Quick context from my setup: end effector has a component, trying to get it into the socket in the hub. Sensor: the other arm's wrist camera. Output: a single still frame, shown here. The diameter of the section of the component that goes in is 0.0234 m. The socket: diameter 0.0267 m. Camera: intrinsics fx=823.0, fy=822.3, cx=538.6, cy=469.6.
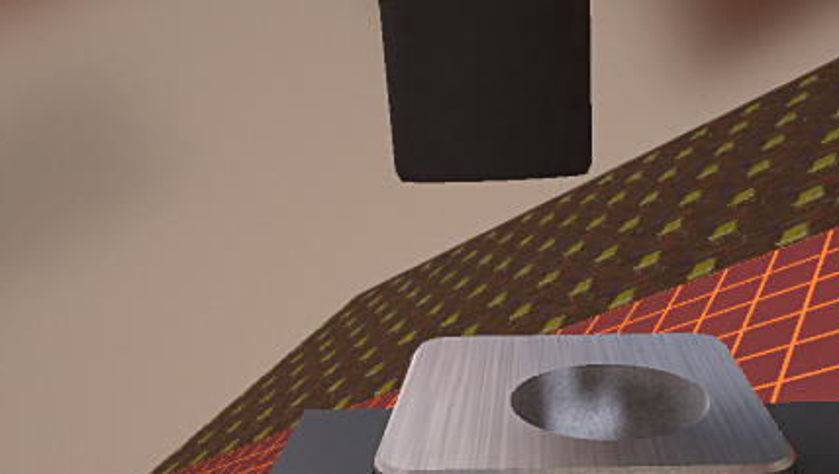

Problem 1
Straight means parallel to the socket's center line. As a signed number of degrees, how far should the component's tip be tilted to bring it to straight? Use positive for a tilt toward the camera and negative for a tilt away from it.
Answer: -5°
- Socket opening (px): [609, 398]
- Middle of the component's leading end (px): [494, 177]
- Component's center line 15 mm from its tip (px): [487, 36]
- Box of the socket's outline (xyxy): [510, 364, 709, 440]
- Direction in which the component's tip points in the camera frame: [0.04, 0.93, 0.37]
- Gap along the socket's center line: 28.4 mm
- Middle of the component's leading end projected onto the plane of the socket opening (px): [502, 397]
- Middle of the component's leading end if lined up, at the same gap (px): [615, 176]
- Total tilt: 6 degrees
